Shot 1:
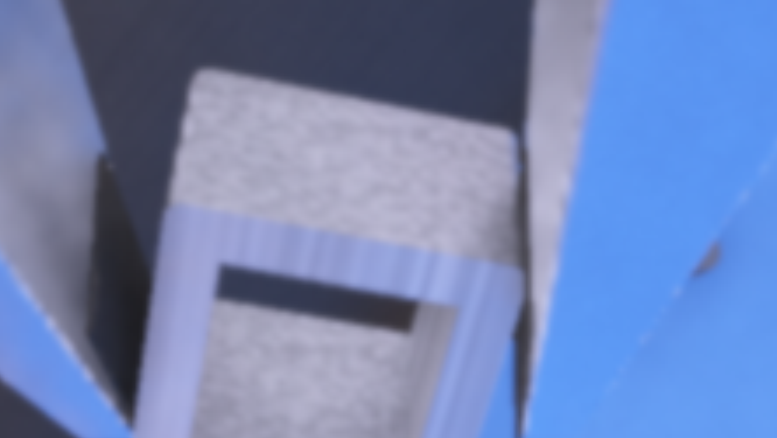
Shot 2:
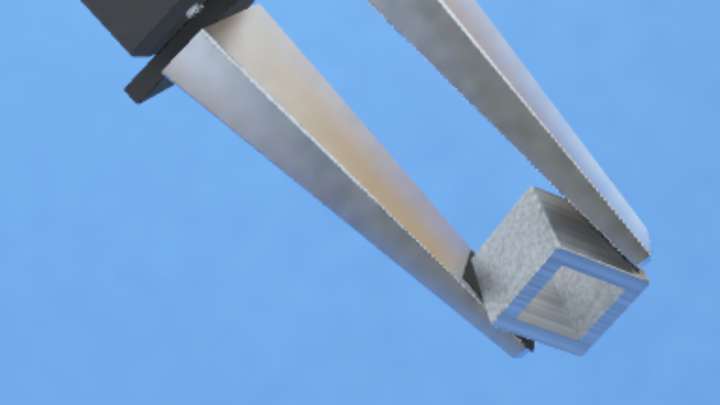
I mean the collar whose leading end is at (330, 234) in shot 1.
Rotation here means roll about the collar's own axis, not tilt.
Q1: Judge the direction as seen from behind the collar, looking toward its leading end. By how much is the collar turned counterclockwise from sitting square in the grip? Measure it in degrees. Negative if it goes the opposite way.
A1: -14
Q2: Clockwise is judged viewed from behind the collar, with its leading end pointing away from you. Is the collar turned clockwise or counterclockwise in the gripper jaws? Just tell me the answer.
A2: clockwise
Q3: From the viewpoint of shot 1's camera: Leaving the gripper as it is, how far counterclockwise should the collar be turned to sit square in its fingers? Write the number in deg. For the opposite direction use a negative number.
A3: +14
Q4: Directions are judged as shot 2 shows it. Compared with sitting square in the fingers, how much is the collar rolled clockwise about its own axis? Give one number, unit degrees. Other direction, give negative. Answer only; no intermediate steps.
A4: -14
